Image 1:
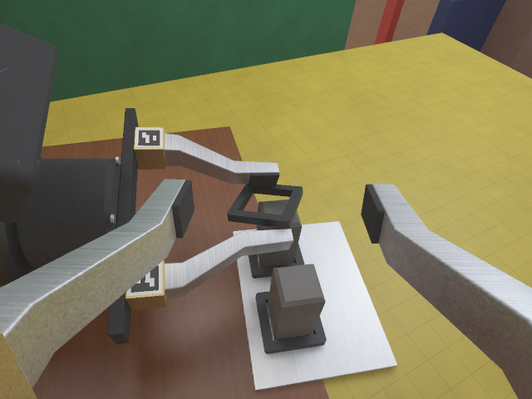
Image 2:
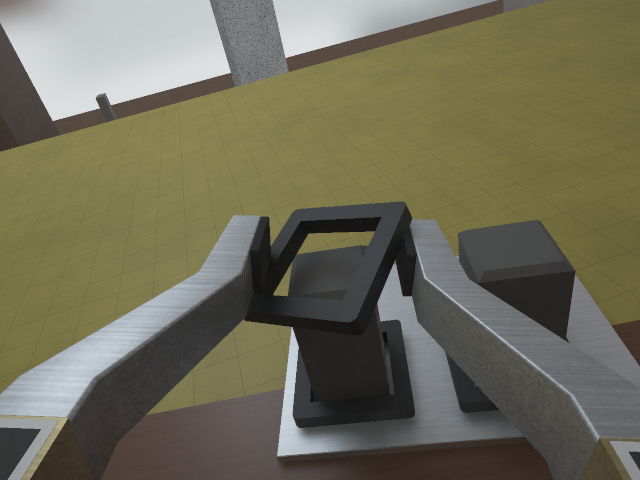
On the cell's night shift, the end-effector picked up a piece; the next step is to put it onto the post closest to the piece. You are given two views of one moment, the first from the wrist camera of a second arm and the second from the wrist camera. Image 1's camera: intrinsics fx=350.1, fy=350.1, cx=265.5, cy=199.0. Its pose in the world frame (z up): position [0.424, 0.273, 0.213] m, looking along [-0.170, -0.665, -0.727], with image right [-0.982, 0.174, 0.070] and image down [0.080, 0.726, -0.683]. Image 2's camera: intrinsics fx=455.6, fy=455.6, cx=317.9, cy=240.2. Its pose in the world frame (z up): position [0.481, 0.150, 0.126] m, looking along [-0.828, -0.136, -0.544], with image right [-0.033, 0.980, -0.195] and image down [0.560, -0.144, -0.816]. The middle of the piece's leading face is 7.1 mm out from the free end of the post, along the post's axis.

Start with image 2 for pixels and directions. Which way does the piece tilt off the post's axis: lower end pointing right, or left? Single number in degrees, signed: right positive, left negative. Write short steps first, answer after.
Lower end at [327, 268]
10 mm back along its center line: [309, 242]
If it were straight, that would be at [319, 236]
The difference has a component of 11.0 px left
At about 4.07 px/mm, that's 11.0 / 4.07 = 2.7 mm
Its top leans asin(2.7 / 10) = 16° that way, so its lower end points right
Answer: 16
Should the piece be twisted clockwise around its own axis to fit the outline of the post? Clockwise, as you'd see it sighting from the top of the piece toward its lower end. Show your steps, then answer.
Across its lower end, its midline runs from [296, 328] to [353, 218]
Matched to the post, that would run from [328, 324] to [326, 224]
So it's rolled about 27° clockwise
Answer: no
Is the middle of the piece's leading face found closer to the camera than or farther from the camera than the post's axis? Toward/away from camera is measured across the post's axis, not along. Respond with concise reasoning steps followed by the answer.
Image 2: lower end at [327, 268], post at [328, 269]
Image 1: lower end at [266, 206], post at [280, 211]
Let g be the gap along the axis, d the offset away from image 2's camera, and s the offset to the right in image 2
s ≈ -0.1 mm
In image 2 it looks 0.2 mm out along the axis: 0.8 g + 0.6 d = 0.2
In image 1 it looks -8.3 mm across the axis (right is positive): 0.89 d + 0.45 s = -8.3
Solving: g = 7.2 mm, d = -9.3 mm
Answer: closer
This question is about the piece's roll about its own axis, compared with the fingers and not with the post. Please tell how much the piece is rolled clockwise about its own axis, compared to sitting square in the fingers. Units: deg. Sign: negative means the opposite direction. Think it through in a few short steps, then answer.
Across its lower end, its midline runs from [296, 328] to [353, 218]
Square in the fingers, that would run from [325, 325] to [329, 223]
So it's rolled about 24° clockwise
Answer: 24
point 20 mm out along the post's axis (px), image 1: [283, 189]
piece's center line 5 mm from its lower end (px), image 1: [266, 199]
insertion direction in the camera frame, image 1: [-0.07, 0.68, 0.73]
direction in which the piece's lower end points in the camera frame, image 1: [0.08, 0.84, 0.54]
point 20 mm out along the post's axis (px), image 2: [313, 209]
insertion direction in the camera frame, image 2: [0.20, 0.82, 0.54]
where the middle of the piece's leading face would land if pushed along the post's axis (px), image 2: [332, 289]
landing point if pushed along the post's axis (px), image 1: [266, 214]
